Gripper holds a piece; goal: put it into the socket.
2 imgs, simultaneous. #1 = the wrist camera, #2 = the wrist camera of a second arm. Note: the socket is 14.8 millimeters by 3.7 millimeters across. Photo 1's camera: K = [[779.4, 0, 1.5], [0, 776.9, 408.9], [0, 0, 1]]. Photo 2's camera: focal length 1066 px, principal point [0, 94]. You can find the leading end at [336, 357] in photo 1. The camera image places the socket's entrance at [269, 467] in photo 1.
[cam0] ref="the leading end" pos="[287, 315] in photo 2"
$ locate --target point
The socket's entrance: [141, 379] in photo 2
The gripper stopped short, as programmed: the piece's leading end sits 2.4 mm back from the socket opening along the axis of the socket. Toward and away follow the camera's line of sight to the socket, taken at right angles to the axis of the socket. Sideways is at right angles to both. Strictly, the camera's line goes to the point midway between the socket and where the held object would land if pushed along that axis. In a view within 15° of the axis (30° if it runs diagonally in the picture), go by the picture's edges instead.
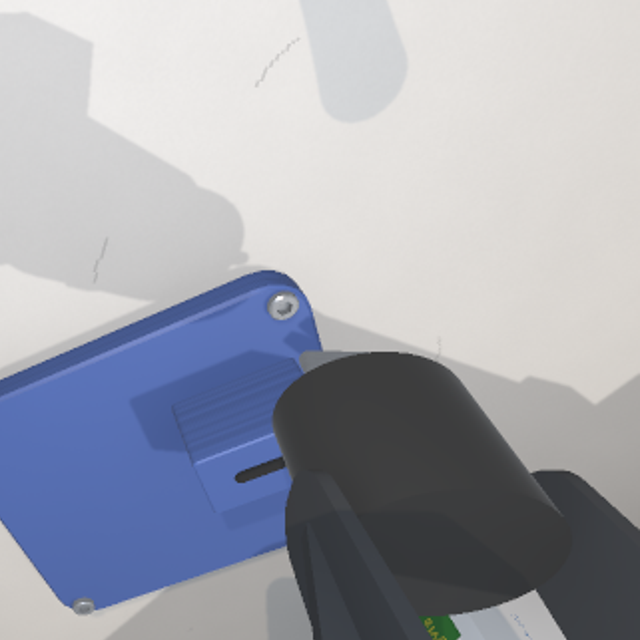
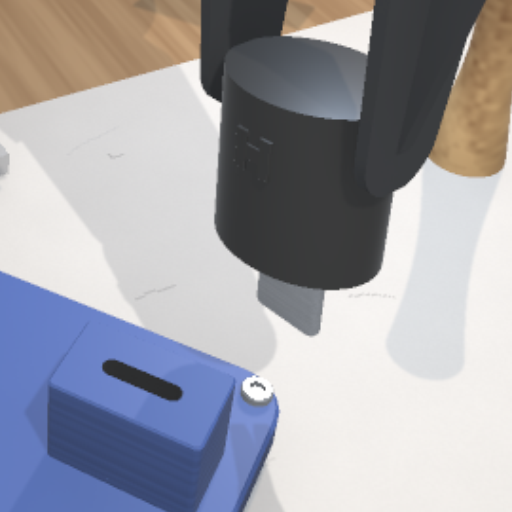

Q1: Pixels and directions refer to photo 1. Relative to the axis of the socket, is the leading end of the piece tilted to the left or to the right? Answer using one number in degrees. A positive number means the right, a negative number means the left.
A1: 4

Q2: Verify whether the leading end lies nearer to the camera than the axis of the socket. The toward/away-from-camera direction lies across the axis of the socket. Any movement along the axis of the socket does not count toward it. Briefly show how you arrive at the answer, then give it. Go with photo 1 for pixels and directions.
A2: Photo 1: leading end at [336, 357], socket at [269, 467]
Photo 2: leading end at [287, 315], socket at [141, 379]
Let g be the gap along the axis, d the offset away from photo 1's camera, and s the offset to the right in photo 1
s ≈ 20.7 mm
In photo 1 it looks -13.5 mm out along the axis: 0.74 g + 0.67 d - 0.05 s = -13.5
In photo 2 it looks 14.3 mm out along the axis: 0.64 g - 0.75 d - 0.16 s = 14.3
Solving: g = 2.5 mm, d = -21.4 mm
Final answer: Yes

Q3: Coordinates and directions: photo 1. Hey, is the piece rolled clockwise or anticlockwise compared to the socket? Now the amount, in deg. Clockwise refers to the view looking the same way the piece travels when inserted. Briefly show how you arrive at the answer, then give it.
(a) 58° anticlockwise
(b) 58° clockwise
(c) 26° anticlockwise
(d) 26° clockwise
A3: Across its leading end, its midline runs from [300, 356] to [372, 358]
Matched to the socket, that would run from [300, 369] to [373, 344]
So it's rolled about 26° clockwise
Final answer: d

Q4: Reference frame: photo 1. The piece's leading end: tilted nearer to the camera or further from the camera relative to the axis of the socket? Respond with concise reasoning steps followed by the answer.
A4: Leading end at [336, 357]
30 mm back along its center line: [395, 464]
If it were straight, that would be at [414, 471]
The difference has a component of 12.7 px nearer to the camera
At about 4.24 px/mm, that's 12.7 / 4.24 = 3.0 mm
Its back end leans asin(3.0 / 30) = 6° that way, so its leading end points further from the camera
Final answer: Further

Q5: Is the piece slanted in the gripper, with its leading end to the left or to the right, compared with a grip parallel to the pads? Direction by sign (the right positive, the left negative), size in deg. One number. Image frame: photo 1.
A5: 3

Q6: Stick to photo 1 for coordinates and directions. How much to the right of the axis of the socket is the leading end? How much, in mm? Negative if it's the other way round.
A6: 20.7

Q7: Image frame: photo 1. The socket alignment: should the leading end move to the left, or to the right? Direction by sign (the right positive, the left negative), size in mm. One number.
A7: -20.7
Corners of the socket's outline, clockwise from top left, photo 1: [232, 474], [302, 448], [305, 460], [237, 485]
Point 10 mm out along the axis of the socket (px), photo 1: [285, 501]
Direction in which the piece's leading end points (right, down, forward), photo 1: [0.05, -0.59, 0.80]
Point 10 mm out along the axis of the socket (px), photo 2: [145, 340]
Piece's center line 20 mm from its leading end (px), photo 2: [297, 224]
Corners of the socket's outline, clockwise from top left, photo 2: [108, 356], [185, 388], [177, 404], [98, 370]
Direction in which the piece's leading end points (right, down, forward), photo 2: [0.04, 0.88, 0.48]
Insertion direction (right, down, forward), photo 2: [0.02, 0.82, 0.58]
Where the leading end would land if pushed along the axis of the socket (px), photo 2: [285, 324]
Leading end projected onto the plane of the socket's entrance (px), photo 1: [331, 349]
